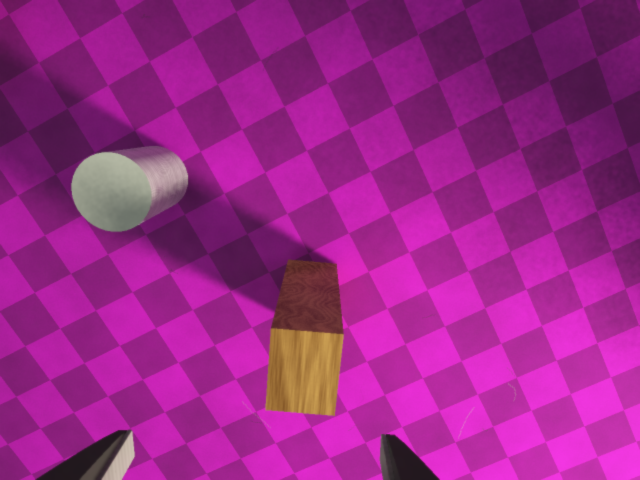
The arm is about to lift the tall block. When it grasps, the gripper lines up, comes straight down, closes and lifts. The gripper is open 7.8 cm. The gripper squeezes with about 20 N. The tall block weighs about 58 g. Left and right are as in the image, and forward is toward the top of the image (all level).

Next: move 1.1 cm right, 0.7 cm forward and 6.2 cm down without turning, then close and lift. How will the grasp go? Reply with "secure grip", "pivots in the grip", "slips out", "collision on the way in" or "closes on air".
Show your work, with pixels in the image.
Open fingertips: [213, 335] and [388, 338]
Their height above the table: 7.0 cm
Way in: clear.
The fingers overlap it by 2.2 cm from their tips.
Width at the pads: 2.8 cm
Once gripped, the pads press on it head-on.
Weight: about 58 g
Center of mass: [307, 323], 0.5 cm horizontally from the middle of where it's gripped
The pads can hold that.
Answer: secure grip
